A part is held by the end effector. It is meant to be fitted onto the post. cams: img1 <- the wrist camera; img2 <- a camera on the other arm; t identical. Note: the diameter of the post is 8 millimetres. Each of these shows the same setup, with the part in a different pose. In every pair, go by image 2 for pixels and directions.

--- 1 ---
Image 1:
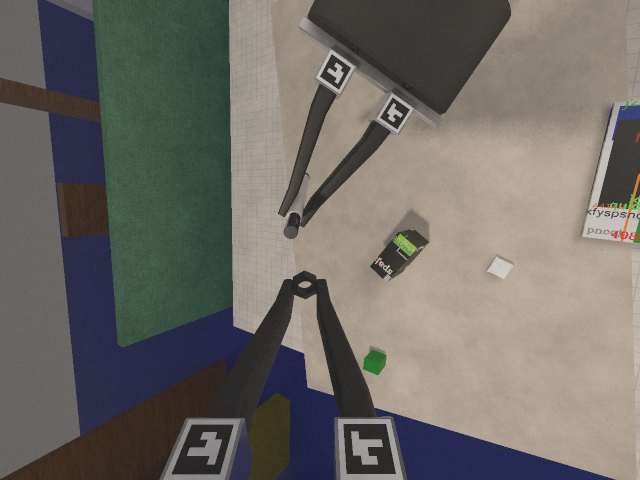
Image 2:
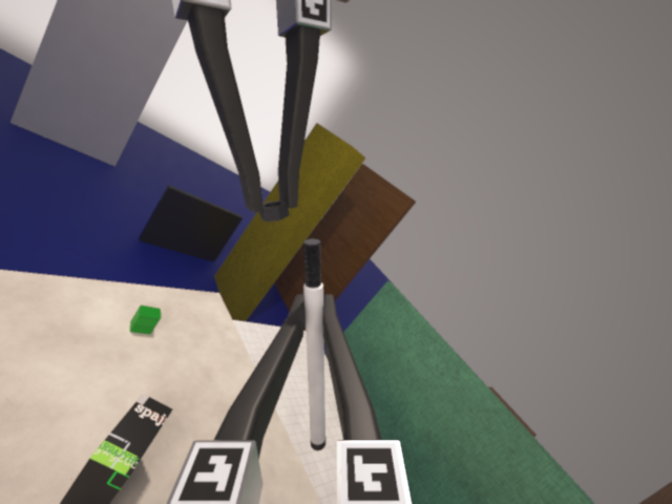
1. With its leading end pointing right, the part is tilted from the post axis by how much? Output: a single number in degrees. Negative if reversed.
+7
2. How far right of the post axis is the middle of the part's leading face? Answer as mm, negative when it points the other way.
-17.0
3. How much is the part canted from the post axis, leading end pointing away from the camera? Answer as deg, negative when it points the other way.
+3

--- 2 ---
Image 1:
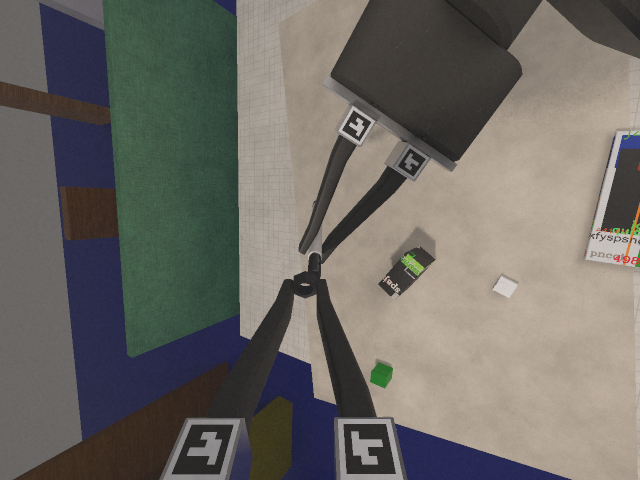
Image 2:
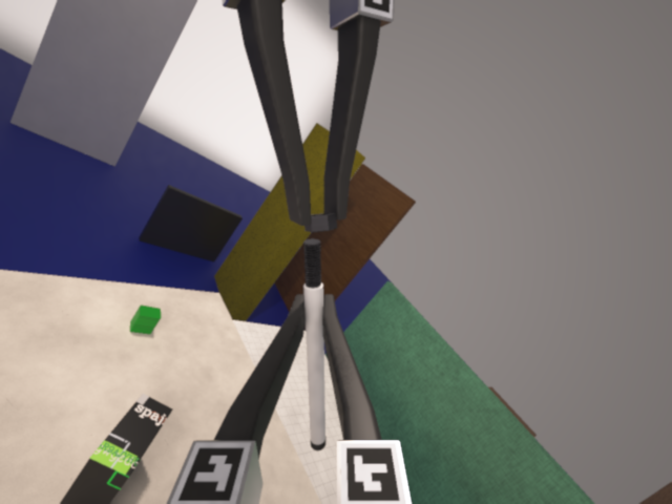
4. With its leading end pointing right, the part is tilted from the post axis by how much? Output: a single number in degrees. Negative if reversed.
+5
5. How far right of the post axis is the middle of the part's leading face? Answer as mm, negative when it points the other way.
+4.3
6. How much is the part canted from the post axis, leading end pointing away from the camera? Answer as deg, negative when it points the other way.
-10
